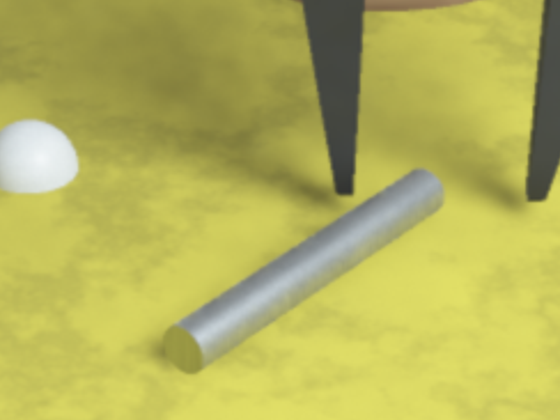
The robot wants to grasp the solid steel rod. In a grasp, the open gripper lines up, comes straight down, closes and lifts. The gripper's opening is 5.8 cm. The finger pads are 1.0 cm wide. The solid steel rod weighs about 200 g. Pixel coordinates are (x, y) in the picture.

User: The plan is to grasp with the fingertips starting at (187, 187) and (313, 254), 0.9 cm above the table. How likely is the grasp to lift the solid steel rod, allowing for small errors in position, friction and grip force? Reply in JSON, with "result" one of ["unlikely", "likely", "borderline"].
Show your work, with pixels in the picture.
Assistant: Way in: a finger hits the solid steel rod at (328, 235).
Answer: {"result": "unlikely"}
